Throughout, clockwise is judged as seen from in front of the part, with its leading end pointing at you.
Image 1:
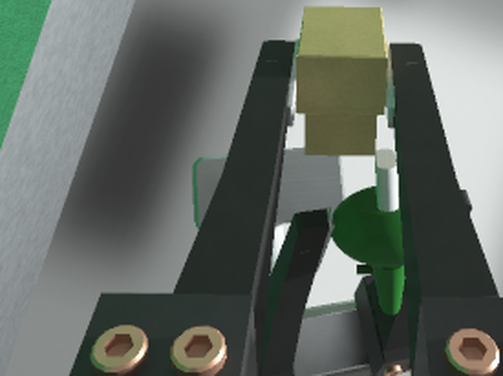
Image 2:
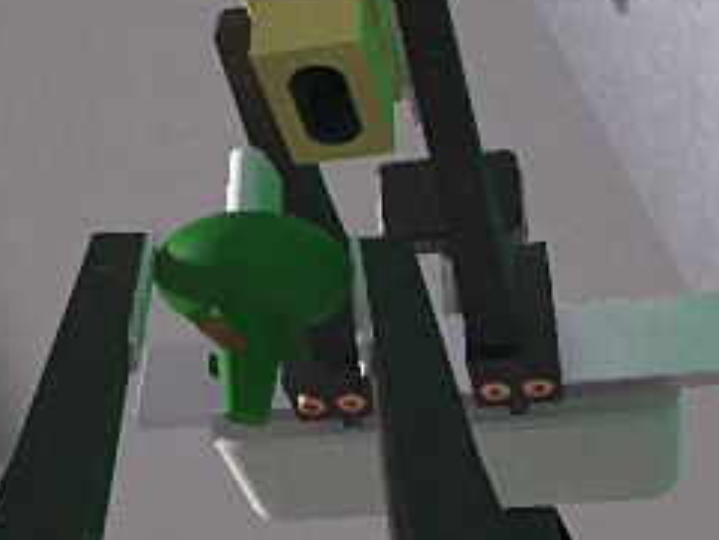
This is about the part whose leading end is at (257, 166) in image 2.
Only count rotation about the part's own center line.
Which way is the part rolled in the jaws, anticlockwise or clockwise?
Clockwise
